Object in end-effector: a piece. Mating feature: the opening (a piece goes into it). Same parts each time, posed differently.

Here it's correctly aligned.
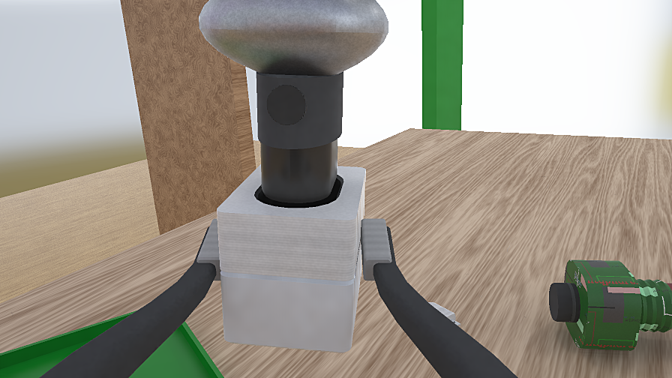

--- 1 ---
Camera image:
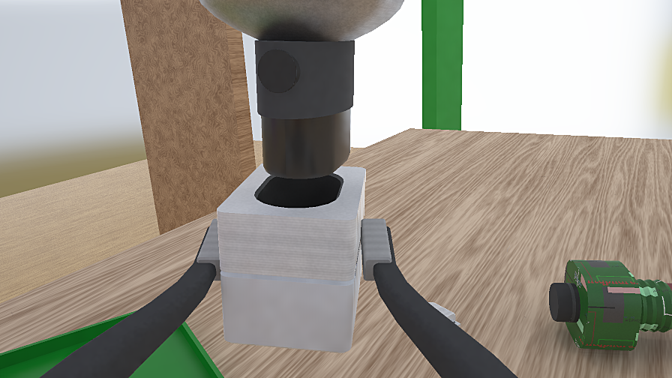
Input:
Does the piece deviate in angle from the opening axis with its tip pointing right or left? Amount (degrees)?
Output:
1 degree right

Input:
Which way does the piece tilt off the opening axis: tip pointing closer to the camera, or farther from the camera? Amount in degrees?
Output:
0 degrees

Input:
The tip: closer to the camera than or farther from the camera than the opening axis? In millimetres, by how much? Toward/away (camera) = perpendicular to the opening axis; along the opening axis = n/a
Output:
5.0 mm closer

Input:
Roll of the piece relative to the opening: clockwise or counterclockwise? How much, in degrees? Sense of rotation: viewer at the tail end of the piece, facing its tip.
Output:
11 degrees clockwise
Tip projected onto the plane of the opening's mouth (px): (308, 192)
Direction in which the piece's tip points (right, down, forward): [-0.01, 0.95, 0.31]

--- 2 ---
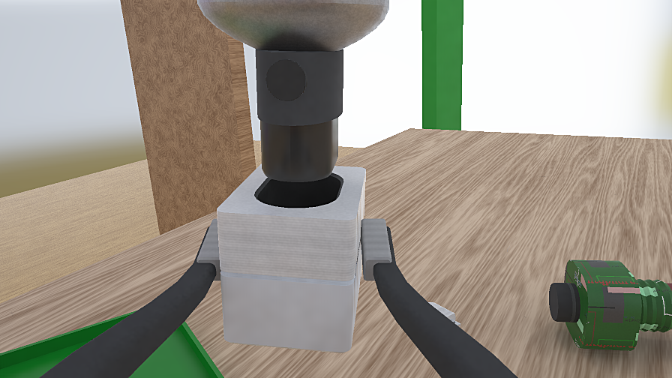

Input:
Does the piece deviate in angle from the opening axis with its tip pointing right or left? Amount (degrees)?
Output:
0 degrees

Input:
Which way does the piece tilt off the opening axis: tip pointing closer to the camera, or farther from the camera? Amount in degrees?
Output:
0 degrees

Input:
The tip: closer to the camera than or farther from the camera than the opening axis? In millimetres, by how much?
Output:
0.1 mm farther

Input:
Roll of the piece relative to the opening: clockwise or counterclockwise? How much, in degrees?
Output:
0 degrees
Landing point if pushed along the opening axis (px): (301, 186)
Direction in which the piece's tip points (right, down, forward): [-0.02, 0.95, 0.31]

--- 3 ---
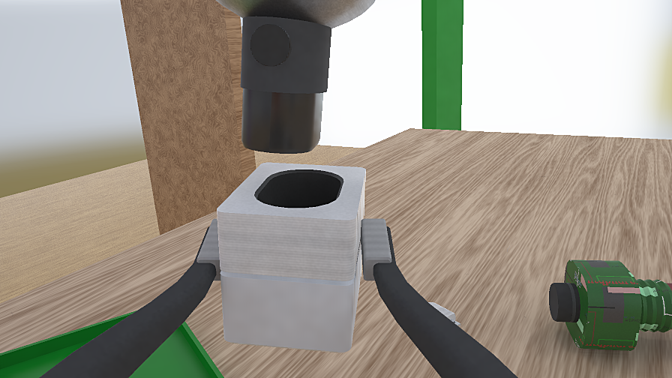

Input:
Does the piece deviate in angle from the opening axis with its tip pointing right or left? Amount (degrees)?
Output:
4 degrees left

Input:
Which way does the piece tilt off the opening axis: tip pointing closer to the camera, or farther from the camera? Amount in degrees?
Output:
4 degrees closer

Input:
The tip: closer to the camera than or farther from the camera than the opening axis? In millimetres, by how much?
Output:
1.1 mm farther

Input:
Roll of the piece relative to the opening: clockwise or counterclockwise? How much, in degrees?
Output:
0 degrees
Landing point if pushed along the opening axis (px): (283, 185)
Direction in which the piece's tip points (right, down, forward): [-0.08, 0.97, 0.24]

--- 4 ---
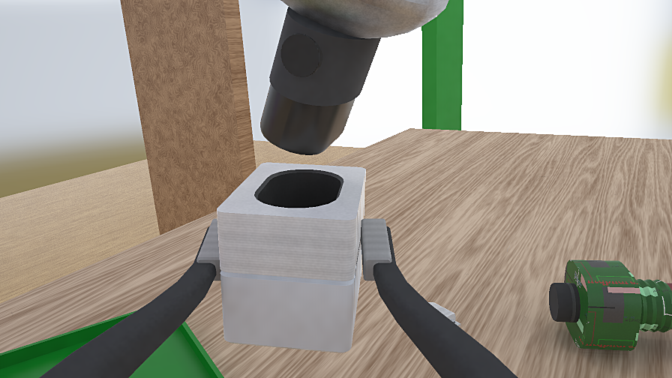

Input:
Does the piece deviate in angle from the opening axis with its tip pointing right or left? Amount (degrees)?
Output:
16 degrees left

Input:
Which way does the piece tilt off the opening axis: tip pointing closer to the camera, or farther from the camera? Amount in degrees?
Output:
15 degrees farther

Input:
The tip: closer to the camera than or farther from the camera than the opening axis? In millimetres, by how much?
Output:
2.2 mm farther

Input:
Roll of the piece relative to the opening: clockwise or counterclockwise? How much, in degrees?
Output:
12 degrees clockwise
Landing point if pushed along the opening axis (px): (302, 184)
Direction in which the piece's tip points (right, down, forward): [-0.31, 0.80, 0.51]
